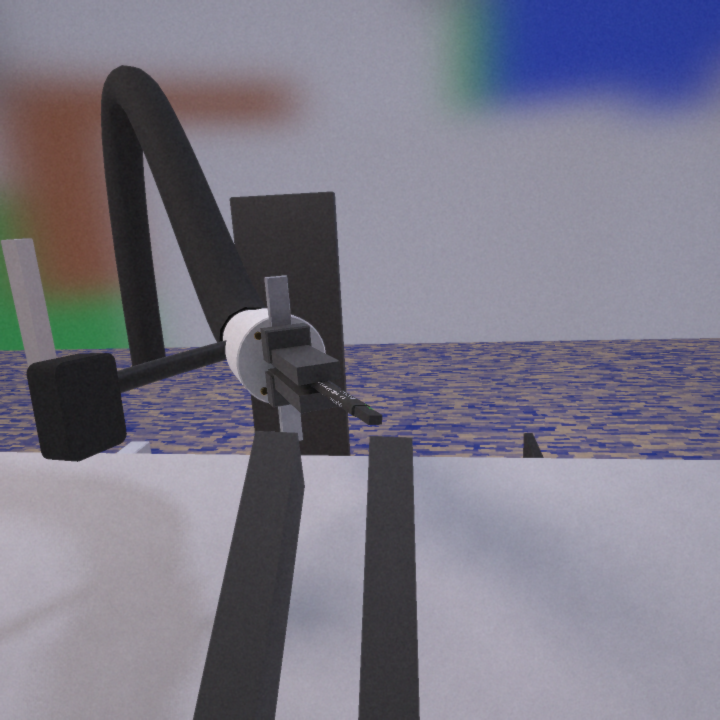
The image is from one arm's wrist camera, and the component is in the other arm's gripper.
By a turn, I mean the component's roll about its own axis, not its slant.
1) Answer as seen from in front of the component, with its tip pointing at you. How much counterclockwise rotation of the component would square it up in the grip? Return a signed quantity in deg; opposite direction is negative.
10
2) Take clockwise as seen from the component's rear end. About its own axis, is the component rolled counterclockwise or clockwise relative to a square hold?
Counterclockwise
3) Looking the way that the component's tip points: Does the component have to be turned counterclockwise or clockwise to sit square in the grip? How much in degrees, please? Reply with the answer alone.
Clockwise, 10°
